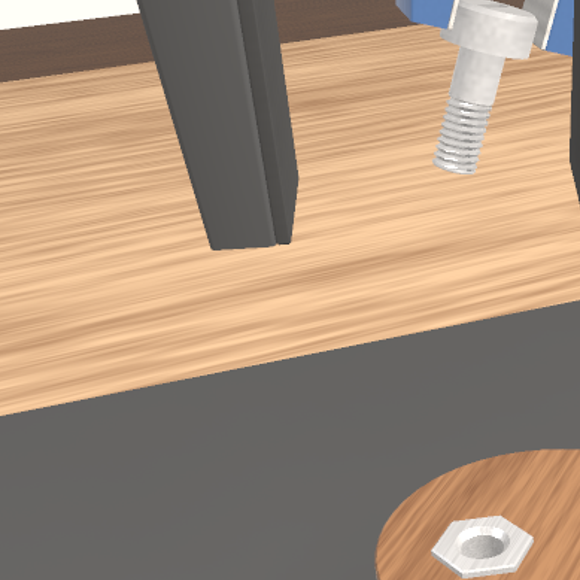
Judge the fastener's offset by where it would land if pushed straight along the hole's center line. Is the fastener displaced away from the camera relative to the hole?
No

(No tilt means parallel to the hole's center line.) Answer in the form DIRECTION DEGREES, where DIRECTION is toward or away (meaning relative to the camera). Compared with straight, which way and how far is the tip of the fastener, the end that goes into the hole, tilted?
toward 3

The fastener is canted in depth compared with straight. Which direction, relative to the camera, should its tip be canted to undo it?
Away from the camera

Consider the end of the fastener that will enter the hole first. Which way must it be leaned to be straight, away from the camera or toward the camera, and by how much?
Away from the camera, 3°

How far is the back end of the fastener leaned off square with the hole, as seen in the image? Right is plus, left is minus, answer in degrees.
19°

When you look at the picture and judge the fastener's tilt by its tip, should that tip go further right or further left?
The tip should go further right.
